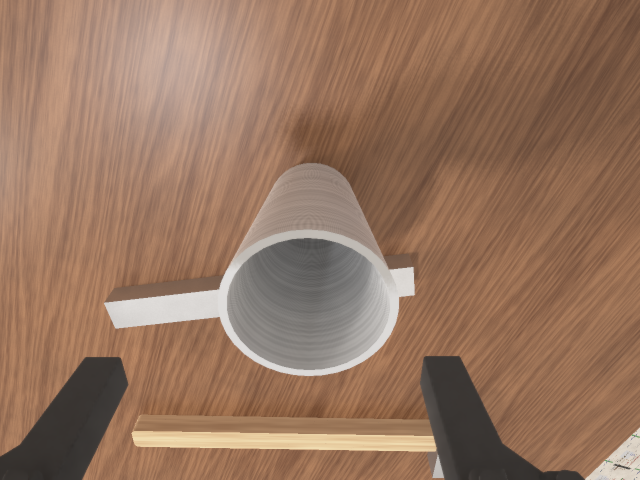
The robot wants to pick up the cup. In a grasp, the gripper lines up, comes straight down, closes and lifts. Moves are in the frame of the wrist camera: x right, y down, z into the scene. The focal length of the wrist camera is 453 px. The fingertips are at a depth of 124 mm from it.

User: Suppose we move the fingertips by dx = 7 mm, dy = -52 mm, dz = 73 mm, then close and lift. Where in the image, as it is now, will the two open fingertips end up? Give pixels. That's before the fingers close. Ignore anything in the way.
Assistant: [212, 203] and [399, 202]

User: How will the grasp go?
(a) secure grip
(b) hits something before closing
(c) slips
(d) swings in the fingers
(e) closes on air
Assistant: c

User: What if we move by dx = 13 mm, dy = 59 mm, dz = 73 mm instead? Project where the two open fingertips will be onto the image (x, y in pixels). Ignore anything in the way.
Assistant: [225, 458] and [412, 458]

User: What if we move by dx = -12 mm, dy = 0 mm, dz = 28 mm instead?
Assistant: [125, 347] and [368, 346]
